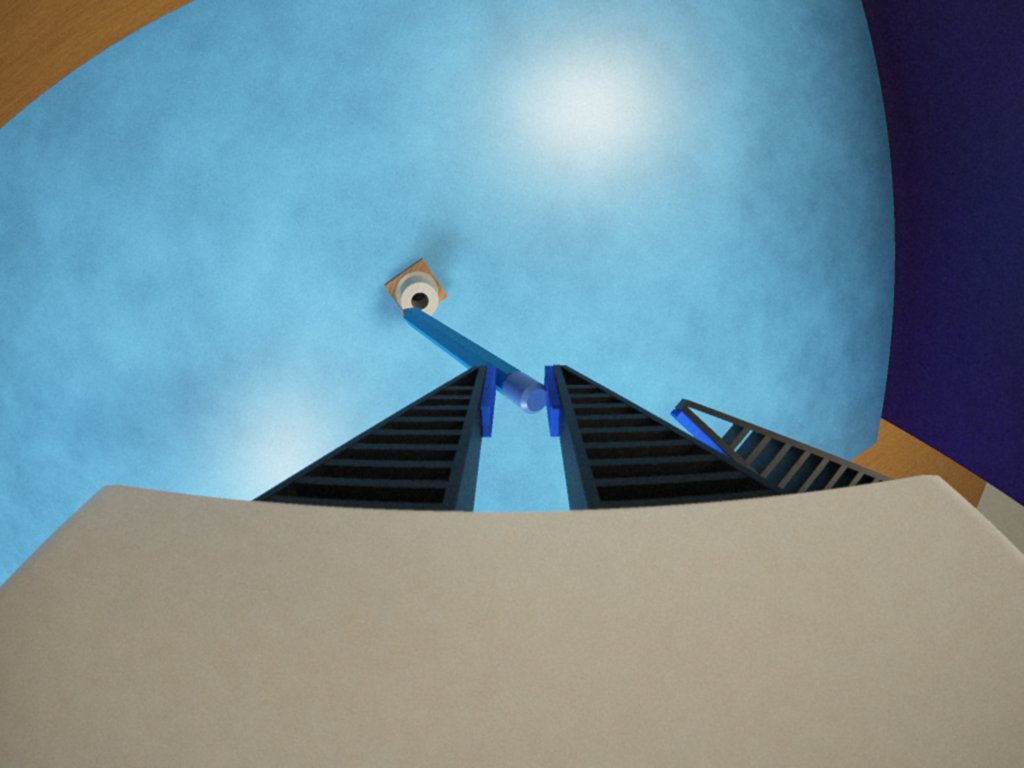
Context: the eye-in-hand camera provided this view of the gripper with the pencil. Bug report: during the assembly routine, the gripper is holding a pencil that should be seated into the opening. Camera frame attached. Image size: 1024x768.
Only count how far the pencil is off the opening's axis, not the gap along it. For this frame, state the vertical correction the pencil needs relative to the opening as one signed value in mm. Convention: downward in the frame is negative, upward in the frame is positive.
-3.6 mm

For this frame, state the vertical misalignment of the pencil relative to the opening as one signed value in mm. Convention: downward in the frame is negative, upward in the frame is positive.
+3.6 mm

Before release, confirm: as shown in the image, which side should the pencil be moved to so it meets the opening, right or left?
Right

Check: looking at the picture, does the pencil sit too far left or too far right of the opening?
Too far left

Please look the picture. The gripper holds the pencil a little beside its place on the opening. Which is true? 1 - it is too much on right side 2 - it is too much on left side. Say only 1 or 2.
2

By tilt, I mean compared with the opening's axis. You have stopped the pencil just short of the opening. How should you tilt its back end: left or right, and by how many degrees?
Left, 14°

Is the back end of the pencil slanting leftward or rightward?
It slants rightward.
